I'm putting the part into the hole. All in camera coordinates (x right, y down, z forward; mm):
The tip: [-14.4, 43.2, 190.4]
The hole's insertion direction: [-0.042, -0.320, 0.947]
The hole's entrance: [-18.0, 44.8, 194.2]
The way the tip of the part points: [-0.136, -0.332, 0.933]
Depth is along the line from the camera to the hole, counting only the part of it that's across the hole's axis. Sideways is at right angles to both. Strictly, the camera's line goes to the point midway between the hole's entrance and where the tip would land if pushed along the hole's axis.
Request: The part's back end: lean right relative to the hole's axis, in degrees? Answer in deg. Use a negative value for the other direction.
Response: 5
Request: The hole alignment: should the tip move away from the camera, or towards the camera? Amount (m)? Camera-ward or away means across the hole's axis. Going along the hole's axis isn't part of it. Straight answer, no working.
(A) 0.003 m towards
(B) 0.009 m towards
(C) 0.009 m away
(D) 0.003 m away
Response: D
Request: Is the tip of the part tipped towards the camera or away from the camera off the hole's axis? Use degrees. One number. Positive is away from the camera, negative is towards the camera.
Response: 0
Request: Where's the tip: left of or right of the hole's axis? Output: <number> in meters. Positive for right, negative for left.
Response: 0.003
